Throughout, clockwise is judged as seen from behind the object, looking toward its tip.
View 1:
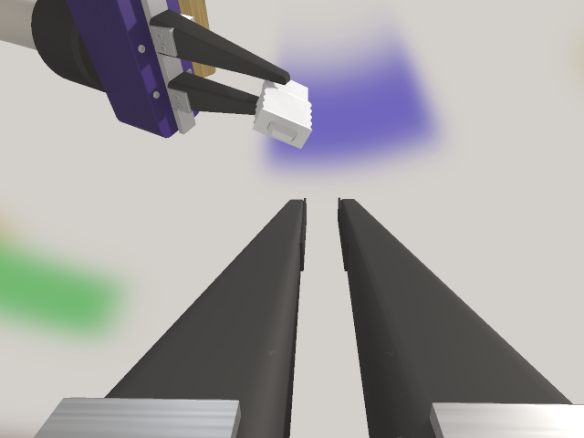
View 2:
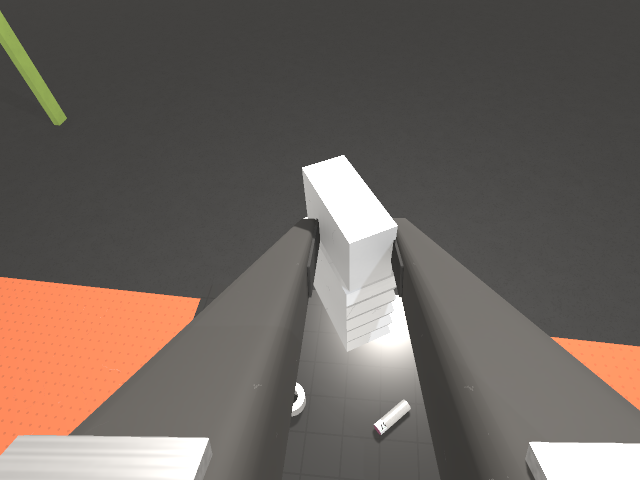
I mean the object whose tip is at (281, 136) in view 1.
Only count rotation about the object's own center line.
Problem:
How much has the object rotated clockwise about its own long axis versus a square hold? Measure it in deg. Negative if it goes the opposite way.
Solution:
-25
